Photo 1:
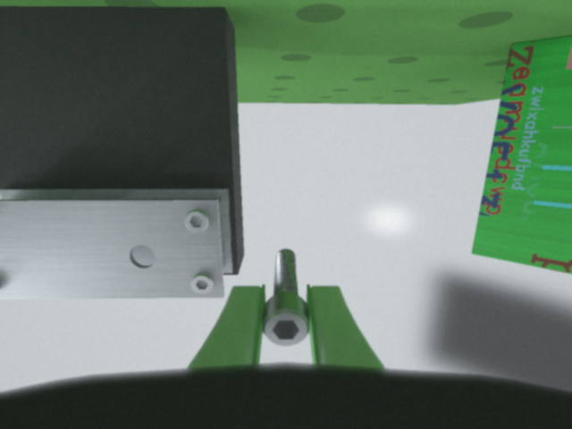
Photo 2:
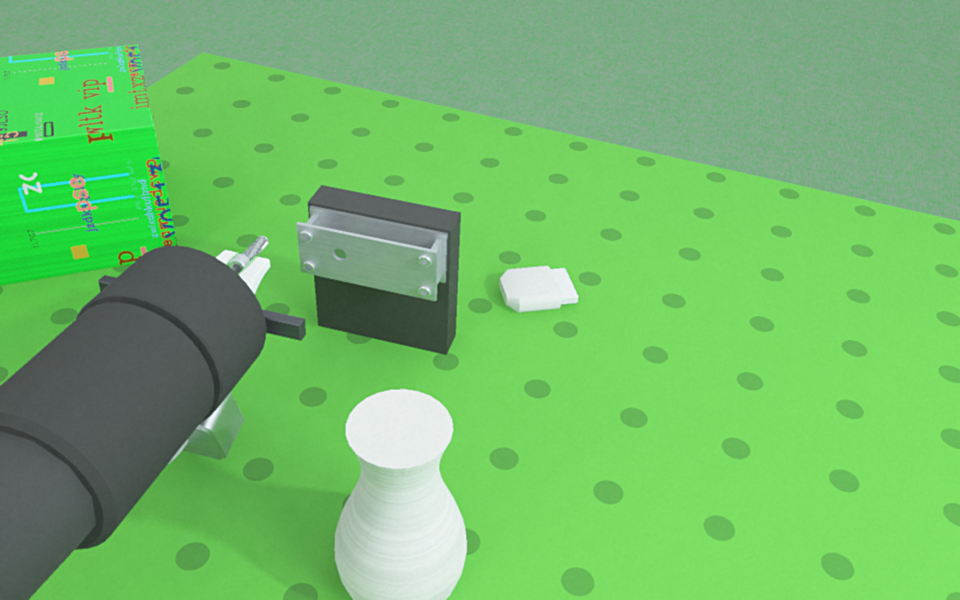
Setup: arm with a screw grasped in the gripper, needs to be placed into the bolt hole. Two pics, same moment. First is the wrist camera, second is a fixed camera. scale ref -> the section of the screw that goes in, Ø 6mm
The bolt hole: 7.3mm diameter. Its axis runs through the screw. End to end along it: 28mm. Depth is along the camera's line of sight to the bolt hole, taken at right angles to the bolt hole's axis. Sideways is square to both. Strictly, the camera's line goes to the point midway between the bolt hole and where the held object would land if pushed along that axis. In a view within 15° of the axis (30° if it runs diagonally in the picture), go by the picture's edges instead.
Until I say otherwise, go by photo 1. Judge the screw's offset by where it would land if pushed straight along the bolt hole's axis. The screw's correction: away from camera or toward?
Away from the camera.
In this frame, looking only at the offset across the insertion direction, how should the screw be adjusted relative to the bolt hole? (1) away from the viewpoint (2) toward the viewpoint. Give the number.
1
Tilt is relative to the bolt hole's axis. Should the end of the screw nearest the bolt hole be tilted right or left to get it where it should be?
right
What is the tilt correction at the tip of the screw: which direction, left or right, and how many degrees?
Right, 2°
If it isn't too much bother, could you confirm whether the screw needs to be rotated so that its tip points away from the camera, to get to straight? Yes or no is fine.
Yes
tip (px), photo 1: (285, 257)
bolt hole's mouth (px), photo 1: (142, 256)
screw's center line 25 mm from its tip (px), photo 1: (285, 318)
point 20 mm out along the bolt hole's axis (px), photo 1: (99, 294)
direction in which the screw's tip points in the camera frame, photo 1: [0.00, -0.36, 0.93]
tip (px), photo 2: (263, 240)
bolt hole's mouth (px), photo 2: (339, 254)
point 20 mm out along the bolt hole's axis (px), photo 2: (323, 277)
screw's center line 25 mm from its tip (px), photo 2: (240, 264)
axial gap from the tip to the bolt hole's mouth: 1 mm
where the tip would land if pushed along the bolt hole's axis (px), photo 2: (264, 239)
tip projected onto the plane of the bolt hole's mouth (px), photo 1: (285, 255)
